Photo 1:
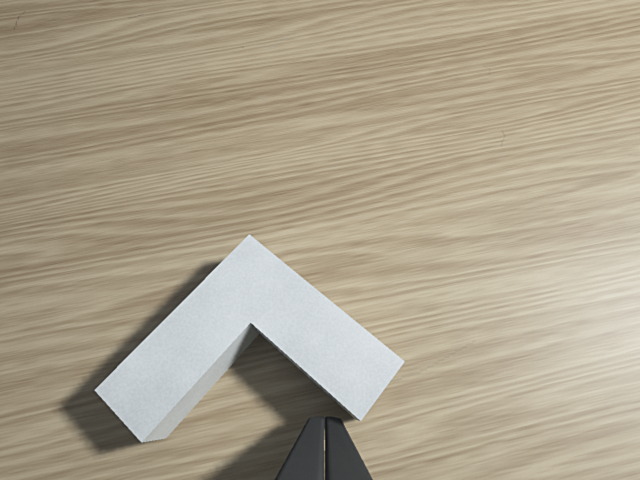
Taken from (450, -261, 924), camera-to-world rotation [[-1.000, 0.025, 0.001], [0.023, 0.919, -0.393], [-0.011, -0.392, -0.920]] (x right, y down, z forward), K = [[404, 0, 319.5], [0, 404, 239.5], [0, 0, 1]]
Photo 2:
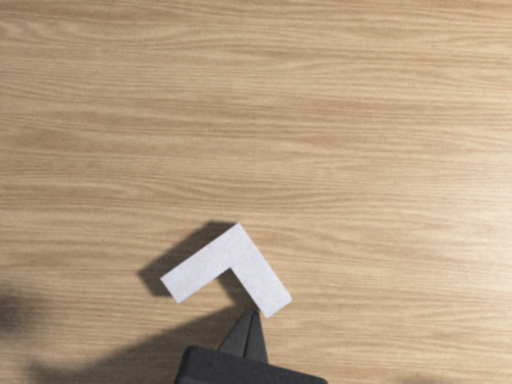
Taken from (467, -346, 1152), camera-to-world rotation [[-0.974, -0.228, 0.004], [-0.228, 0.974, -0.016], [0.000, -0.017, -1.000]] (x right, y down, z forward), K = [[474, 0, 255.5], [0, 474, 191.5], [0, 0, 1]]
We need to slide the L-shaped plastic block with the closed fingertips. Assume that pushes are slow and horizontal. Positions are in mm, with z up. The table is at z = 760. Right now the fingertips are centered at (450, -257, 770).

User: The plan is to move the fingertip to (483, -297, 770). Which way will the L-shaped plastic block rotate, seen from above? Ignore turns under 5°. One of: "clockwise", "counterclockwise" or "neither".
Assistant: neither

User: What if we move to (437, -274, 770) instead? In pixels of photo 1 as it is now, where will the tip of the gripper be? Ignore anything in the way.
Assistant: (359, 372)

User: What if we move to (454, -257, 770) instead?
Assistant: (312, 423)
